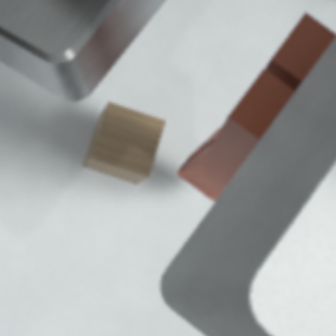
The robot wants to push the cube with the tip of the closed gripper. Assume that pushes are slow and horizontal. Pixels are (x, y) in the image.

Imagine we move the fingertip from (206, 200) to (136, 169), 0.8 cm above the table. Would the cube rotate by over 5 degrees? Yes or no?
Yes

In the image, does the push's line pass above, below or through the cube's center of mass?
Below it

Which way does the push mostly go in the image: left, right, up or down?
left
